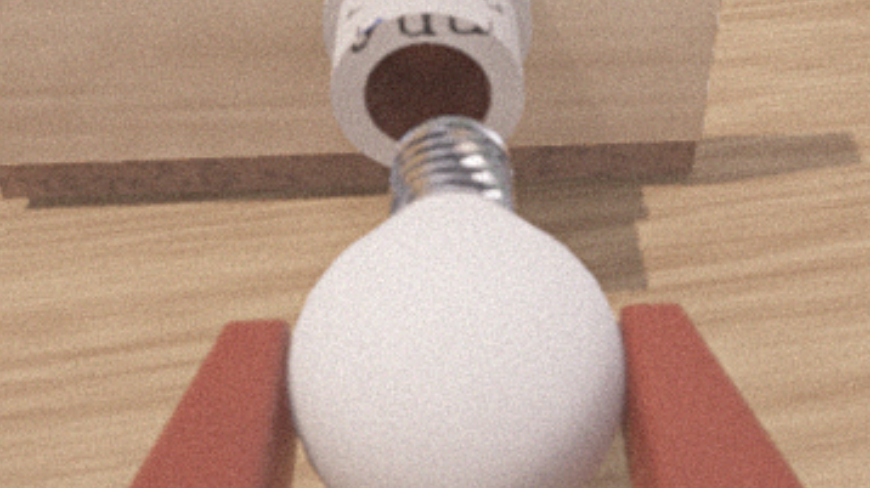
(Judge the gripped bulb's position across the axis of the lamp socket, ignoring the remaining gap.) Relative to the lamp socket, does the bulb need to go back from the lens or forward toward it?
Forward toward the lens, 2.4 mm.

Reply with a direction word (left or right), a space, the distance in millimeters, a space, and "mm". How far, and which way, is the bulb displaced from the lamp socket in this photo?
right 2.6 mm

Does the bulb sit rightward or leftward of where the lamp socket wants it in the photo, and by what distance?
Rightward, 2.6 mm

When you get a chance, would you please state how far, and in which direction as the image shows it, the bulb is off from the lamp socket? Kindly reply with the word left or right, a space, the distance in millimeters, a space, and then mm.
right 2.6 mm
